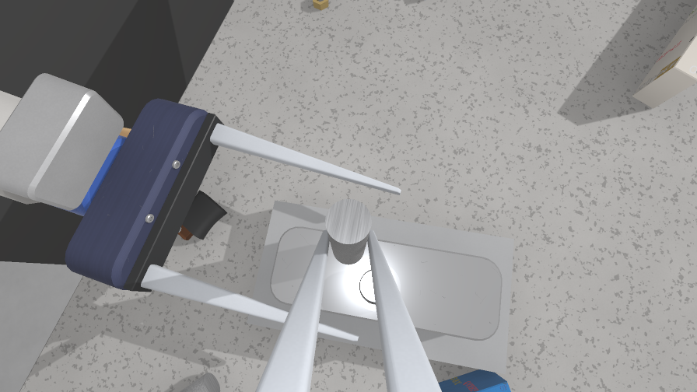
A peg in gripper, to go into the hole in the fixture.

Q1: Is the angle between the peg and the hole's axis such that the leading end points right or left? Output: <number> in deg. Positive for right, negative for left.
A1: -3
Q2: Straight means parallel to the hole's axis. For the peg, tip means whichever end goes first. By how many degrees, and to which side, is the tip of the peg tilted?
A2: 3° to the left
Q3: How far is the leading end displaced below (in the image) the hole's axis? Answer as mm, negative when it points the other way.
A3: -18.6
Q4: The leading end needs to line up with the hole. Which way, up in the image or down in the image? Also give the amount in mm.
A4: Down, 18.6 mm
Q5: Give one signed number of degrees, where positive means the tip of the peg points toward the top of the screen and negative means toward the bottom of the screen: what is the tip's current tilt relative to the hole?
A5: -4
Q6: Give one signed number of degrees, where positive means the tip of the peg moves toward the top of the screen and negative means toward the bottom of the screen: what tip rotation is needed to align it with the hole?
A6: 4
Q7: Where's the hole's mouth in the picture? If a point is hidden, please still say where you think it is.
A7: [376, 286]
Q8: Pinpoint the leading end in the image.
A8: [348, 248]
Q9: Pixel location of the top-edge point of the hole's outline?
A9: [376, 268]
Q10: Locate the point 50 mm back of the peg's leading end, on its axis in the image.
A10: [348, 226]
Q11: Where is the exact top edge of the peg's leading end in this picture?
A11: [348, 232]
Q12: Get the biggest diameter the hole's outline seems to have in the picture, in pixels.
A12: 36 px
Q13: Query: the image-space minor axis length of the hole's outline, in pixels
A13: 35 px
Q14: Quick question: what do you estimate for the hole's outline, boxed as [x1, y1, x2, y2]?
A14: [359, 268, 394, 304]
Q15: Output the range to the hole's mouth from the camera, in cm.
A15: 17.6 cm
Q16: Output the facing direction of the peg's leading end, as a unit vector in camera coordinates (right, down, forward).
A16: [0.00, 0.31, 0.95]
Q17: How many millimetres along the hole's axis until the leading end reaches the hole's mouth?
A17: Hard to tell when looking along the axis: probably 0 to 15 mm. A look from the side would help.
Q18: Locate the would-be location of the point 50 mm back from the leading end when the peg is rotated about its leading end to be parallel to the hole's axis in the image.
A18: [341, 235]
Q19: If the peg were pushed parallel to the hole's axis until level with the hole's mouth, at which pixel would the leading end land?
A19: [348, 248]
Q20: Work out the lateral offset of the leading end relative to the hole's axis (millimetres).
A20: 23.2 mm
